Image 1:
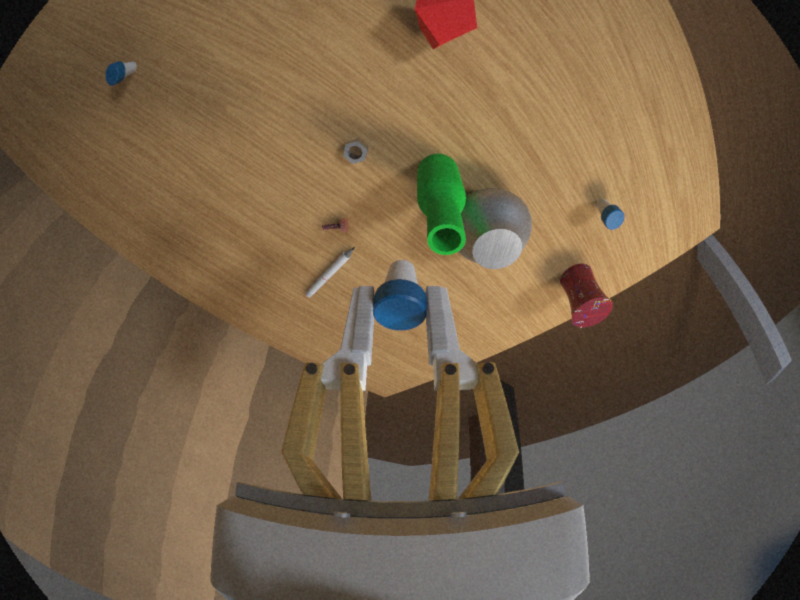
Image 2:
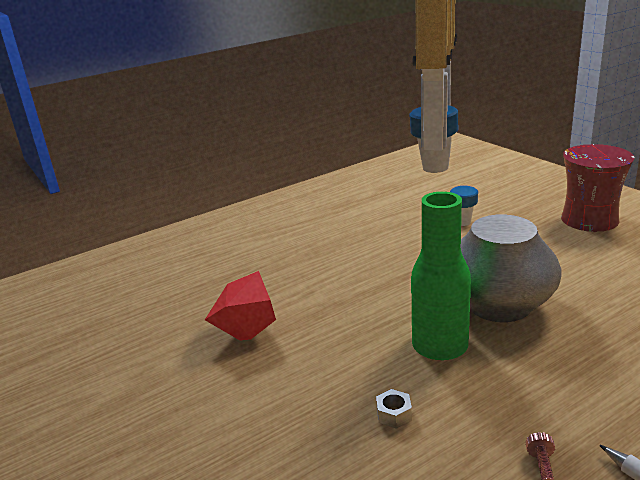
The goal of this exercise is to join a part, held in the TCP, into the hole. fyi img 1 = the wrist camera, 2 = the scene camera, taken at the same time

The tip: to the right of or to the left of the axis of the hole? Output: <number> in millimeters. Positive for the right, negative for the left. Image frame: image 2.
-3.3
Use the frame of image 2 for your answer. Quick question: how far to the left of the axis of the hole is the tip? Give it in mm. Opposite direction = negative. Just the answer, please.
3.3
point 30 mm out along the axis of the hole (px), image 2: (441, 152)
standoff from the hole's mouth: 30.5 mm
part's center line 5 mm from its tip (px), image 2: (435, 159)
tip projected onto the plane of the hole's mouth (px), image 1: (404, 236)
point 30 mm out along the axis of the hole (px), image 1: (450, 273)
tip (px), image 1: (401, 269)
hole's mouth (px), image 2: (441, 199)
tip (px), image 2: (435, 168)
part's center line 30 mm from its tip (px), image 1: (399, 312)
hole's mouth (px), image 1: (446, 240)
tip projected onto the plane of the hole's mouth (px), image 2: (435, 218)
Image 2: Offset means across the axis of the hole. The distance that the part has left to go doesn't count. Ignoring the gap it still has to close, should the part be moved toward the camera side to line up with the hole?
No
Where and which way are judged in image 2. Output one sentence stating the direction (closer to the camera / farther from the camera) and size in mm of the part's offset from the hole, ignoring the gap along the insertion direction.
The part is 25.8 mm closer to the camera.
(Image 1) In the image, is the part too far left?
Yes
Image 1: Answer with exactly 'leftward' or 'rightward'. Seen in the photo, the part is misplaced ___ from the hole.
leftward
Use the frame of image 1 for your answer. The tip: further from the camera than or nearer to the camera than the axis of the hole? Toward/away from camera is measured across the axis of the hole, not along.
nearer
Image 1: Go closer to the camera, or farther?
Farther.
